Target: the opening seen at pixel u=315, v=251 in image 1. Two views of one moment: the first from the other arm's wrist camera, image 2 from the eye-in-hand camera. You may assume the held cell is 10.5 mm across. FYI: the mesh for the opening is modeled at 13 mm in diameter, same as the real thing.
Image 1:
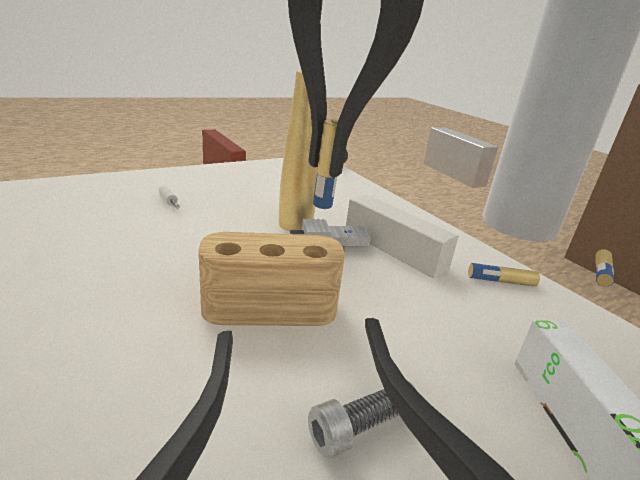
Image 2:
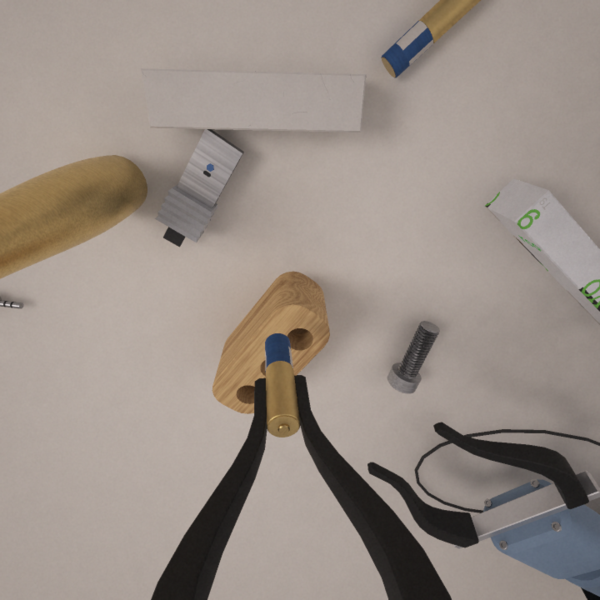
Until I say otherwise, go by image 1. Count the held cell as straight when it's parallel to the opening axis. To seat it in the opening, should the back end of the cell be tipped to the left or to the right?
left
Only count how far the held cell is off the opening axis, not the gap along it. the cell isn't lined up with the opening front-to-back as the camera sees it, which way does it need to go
forward, toward the camera
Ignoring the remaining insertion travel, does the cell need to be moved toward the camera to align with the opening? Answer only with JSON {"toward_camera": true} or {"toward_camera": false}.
{"toward_camera": true}
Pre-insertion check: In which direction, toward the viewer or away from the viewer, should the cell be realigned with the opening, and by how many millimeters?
Toward the viewer, 15 mm
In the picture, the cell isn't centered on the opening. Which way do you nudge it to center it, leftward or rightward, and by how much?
Leftward, 1 mm
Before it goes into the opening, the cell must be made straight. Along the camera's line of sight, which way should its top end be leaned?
Away from the camera
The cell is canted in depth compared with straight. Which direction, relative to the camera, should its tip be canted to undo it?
Toward the camera
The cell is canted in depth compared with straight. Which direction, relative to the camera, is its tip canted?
Away from the camera
